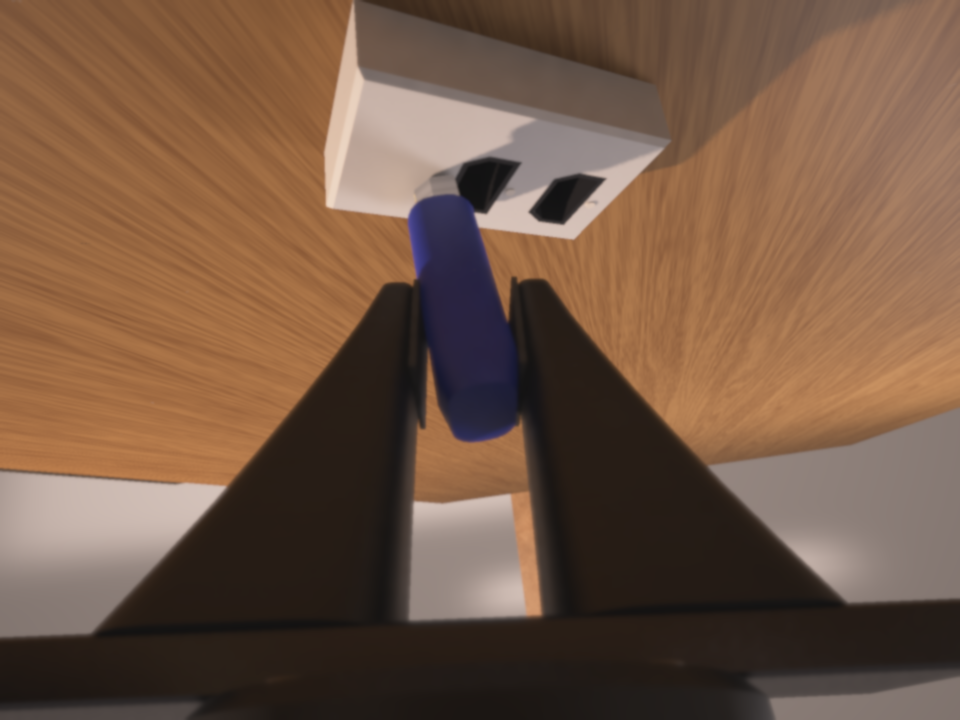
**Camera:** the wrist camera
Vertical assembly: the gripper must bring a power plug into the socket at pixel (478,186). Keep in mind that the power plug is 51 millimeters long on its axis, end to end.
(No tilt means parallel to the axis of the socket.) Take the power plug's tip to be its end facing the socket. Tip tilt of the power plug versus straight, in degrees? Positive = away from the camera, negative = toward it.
+21°
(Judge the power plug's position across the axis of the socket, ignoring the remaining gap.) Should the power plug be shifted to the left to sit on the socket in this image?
No
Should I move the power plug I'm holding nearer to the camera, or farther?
I should move it nearer.
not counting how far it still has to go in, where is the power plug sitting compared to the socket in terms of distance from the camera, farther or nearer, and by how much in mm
farther, 2 mm
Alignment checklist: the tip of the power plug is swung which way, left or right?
left
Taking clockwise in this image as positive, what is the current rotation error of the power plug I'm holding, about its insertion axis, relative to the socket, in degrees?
-21°
